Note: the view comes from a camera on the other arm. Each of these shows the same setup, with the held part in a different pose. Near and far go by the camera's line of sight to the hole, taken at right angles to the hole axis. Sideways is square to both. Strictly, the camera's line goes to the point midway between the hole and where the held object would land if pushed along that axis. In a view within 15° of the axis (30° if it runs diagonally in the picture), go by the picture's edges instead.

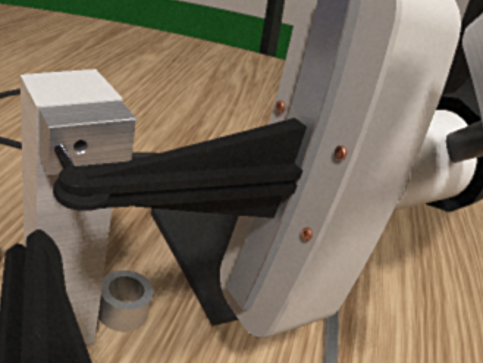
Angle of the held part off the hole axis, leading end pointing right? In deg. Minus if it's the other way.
0
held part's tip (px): (59, 148)

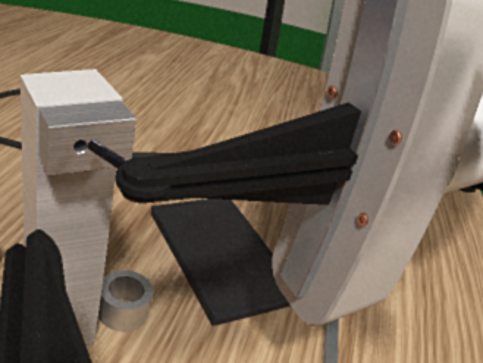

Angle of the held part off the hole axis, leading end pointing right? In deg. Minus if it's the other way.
-17
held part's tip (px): (91, 144)

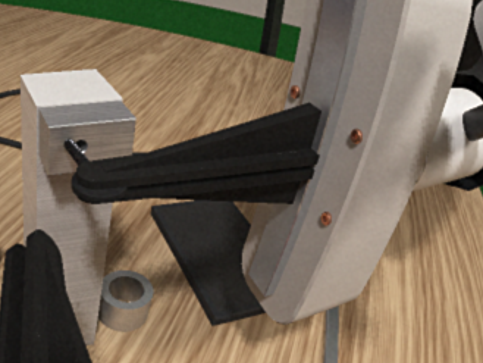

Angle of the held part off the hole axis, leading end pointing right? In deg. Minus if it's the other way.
-5
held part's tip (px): (68, 143)

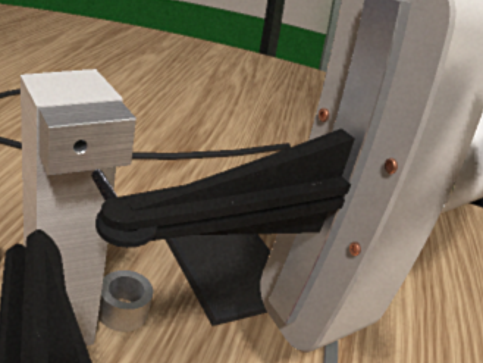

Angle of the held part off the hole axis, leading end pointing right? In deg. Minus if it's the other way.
0
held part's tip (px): (96, 174)
